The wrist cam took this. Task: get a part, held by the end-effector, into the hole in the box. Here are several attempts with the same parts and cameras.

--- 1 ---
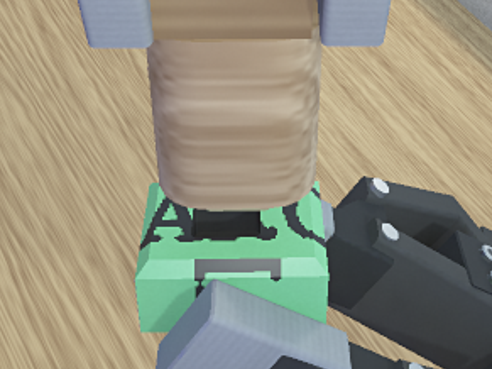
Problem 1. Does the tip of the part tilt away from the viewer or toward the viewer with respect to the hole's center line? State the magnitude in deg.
3° away

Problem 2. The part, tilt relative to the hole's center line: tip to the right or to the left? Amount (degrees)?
0°
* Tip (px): (238, 194)
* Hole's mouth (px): (226, 220)
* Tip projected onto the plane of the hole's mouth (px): (238, 218)
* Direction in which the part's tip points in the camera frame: [-0.02, 0.83, 0.56]

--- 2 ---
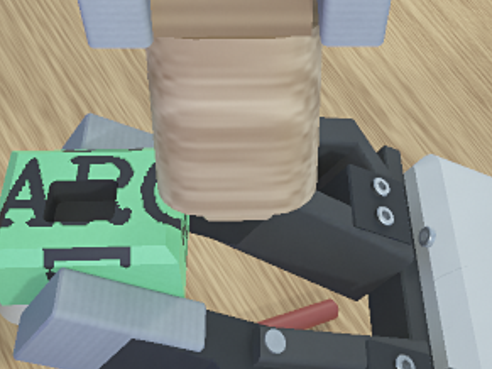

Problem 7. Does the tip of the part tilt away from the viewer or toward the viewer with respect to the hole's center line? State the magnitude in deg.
14° toward

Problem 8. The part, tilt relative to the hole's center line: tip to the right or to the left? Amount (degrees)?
4° left
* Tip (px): (238, 204)
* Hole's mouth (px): (81, 200)
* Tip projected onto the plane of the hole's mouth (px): (238, 209)
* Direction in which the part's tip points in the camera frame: [-0.02, 0.86, 0.51]

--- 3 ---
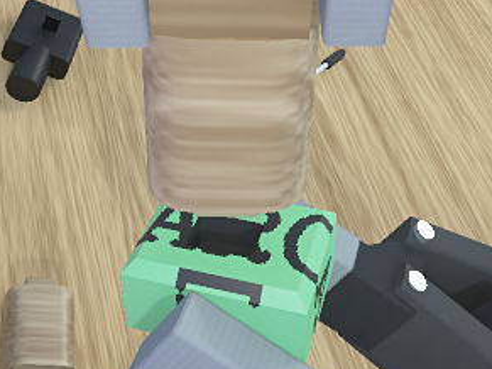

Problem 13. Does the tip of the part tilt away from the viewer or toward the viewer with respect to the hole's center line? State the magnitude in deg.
1° away

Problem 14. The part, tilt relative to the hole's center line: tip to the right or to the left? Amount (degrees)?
2° left
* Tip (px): (227, 200)
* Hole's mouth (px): (225, 234)
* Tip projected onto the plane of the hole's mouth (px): (228, 226)
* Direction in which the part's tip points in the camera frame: [-0.05, 0.85, 0.53]

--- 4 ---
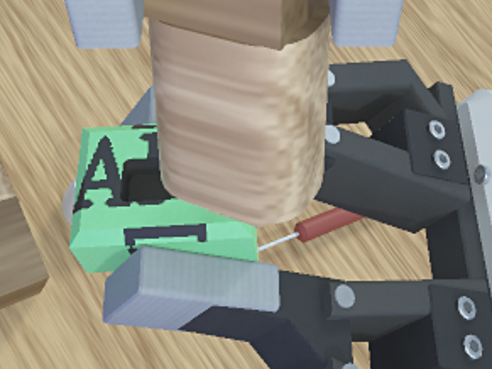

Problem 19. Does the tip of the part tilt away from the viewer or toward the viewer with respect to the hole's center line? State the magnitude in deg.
22° toward

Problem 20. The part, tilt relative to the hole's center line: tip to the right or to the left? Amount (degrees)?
11° left
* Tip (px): (242, 204)
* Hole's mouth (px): (154, 178)
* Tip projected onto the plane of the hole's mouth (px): (244, 213)
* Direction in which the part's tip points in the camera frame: [-0.02, 0.86, 0.51]

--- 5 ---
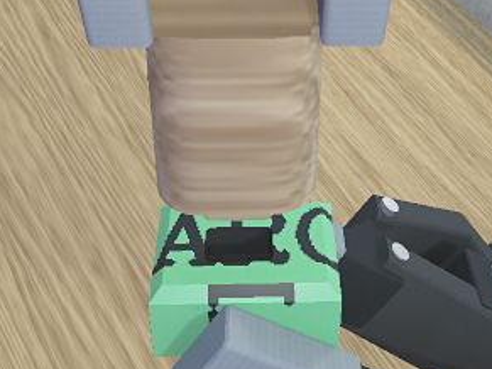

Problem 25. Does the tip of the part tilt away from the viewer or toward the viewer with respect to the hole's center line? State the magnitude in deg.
0°

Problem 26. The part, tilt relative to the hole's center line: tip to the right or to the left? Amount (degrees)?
0°
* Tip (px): (238, 204)
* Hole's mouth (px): (238, 243)
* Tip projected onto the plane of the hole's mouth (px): (238, 243)
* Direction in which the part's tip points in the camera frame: [-0.02, 0.86, 0.51]

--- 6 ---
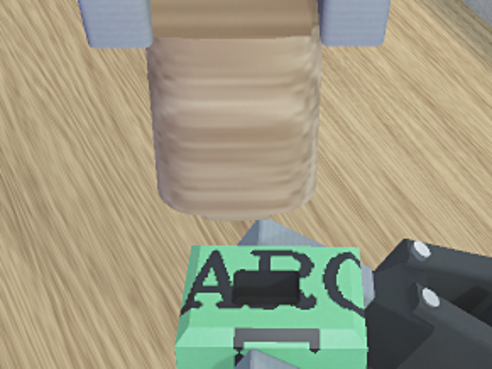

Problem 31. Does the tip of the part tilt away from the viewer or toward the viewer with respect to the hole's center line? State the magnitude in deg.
2° away

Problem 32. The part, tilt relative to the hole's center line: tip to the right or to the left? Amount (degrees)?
1° left
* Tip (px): (238, 204)
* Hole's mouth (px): (266, 287)
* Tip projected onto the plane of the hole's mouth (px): (240, 275)
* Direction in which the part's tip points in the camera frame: [-0.02, 0.86, 0.51]
